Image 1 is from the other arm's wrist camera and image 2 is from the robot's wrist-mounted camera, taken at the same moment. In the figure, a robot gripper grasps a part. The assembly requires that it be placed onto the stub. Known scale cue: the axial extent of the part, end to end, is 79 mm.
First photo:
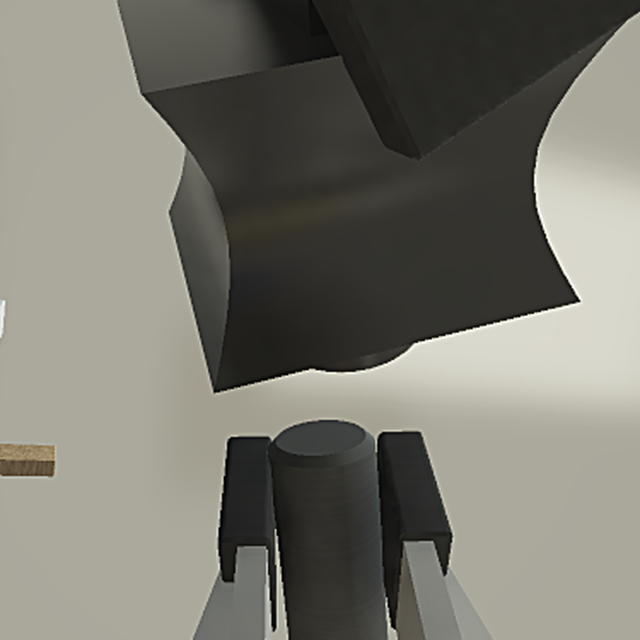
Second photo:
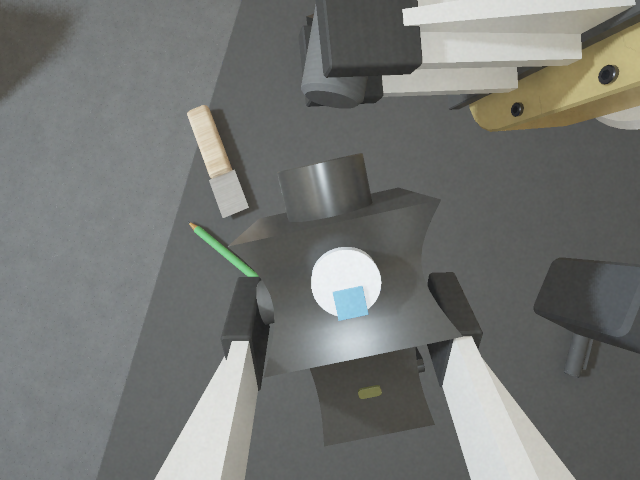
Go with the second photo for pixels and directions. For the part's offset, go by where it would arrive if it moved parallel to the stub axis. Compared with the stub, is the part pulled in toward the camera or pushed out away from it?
Pulled in

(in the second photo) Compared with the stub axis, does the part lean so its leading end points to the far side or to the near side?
near side

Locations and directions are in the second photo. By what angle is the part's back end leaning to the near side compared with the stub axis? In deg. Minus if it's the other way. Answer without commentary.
-5.8

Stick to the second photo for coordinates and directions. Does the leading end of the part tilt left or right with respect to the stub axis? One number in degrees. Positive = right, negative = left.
-23.3

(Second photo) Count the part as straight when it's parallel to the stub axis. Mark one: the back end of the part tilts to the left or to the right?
right
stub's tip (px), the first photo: (320, 436)
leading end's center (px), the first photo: (344, 324)
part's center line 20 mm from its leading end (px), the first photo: (337, 206)
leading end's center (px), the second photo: (319, 162)
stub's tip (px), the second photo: (331, 100)
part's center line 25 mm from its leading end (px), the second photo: (339, 251)
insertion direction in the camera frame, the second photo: [0.18, -0.98, -0.09]
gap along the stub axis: 17.8 mm
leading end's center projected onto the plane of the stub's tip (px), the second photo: (332, 94)
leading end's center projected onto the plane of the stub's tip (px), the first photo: (352, 431)

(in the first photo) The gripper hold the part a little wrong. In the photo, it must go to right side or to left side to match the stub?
Left side
